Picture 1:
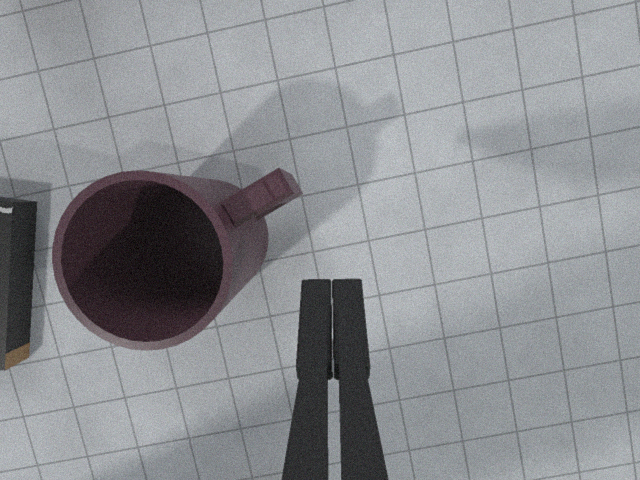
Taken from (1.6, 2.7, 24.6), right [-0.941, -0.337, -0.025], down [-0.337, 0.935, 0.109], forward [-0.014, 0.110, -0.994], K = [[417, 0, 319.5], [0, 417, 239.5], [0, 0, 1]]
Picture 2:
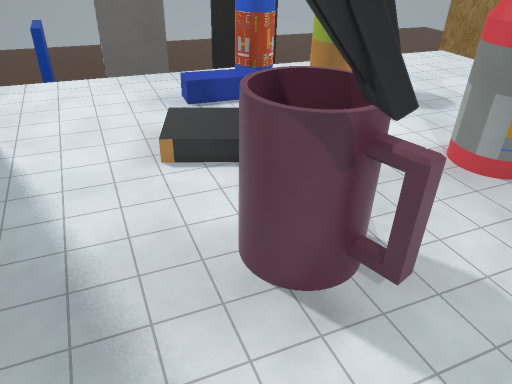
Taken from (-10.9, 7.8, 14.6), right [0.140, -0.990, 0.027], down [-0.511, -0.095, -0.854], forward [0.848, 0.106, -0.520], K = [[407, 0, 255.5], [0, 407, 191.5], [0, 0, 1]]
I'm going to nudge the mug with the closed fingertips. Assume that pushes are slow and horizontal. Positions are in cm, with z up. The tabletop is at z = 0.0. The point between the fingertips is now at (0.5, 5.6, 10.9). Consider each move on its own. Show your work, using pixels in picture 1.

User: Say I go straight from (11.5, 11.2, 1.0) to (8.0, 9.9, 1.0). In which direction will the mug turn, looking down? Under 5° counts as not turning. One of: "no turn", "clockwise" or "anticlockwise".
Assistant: Center of mass: (199, 239)
Path: (121, 274) to (185, 274)
Looking along the push, its line passes 2.4 cm right of the center of mass.
Pushing on the right turns it counterclockwise.
Answer: anticlockwise

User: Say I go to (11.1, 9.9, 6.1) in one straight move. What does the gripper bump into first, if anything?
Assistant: Path of the gripper's tip: (331, 285) to (81, 273)
Height above the table: 10.9 cm to 6.1 cm
After 4.0 cm, a finger hits the mug at (228, 287).
Answer: The mug

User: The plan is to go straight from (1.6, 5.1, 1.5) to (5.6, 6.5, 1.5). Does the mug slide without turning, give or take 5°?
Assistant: Center of mass: (199, 239)
Path: (316, 235) to (241, 235)
The line of the push goes through the center of mass.
That leaves almost no lever to turn it.
Answer: Yes.

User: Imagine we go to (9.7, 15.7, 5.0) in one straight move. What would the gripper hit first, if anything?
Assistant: Path of the gripper's tip: (331, 285) to (89, 385)
Height above the table: 10.9 cm to 5.0 cm
After 4.6 cm, a finger hits the mug at (209, 321).
Answer: The mug
